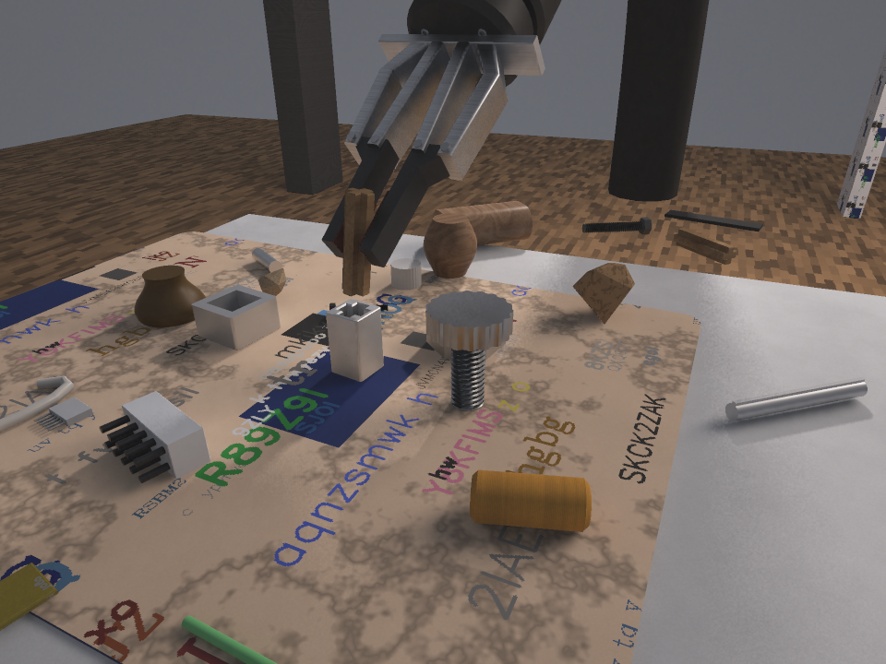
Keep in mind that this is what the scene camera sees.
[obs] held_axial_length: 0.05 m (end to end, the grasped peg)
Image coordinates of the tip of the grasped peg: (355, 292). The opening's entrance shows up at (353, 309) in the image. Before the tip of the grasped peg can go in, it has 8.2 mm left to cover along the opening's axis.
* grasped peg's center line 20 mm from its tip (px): (357, 253)
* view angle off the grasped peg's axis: 67.4 deg
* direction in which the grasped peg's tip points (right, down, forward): [-0.10, 0.89, 0.45]
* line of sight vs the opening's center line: 65.2 deg
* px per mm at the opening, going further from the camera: 0.8
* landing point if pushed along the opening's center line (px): (356, 307)
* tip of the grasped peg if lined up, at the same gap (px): (352, 294)
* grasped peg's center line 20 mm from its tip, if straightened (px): (352, 253)
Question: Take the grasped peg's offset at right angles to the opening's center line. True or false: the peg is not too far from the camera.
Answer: False
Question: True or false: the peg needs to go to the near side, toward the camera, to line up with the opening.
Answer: True
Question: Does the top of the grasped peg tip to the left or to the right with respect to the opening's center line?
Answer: right
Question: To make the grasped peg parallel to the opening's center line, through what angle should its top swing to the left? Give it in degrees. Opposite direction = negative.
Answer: +6.2
